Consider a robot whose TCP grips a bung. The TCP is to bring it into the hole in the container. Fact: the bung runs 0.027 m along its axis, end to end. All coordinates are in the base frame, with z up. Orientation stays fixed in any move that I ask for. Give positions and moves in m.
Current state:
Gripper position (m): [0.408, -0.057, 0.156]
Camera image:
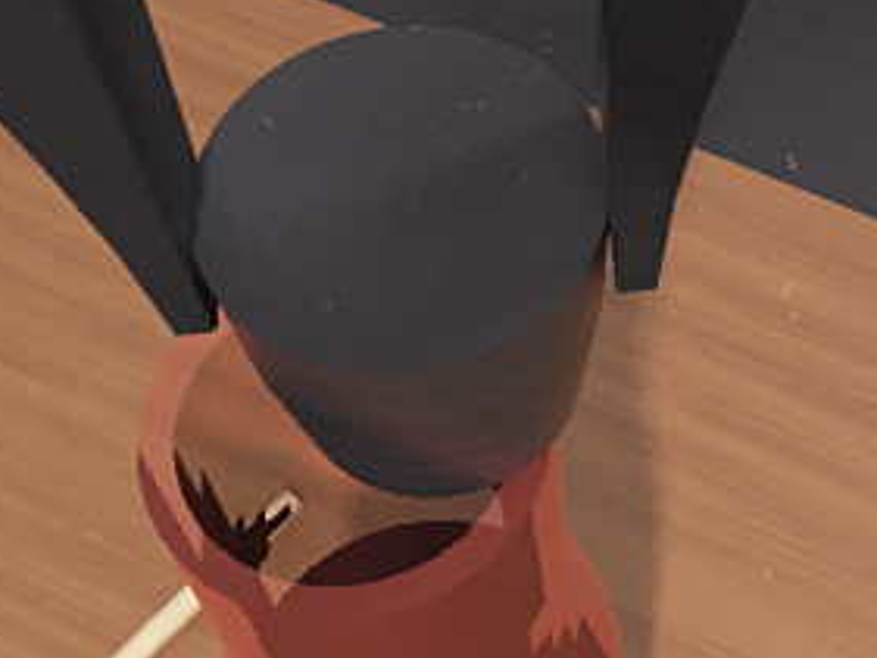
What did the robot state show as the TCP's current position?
[0.408, -0.057, 0.156]

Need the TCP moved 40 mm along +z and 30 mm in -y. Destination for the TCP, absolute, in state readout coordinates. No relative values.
[0.408, -0.087, 0.196]

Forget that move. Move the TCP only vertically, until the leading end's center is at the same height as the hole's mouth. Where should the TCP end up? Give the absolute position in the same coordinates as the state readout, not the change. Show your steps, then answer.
Now at [0.408, -0.057, 0.156]
Move by [0.000, 0.000, -0.001]
x: 0.408 + 0.000 = 0.408
y: -0.057 + 0.000 = -0.057
z: 0.156 - 0.001 = 0.155
Answer: [0.408, -0.057, 0.155]
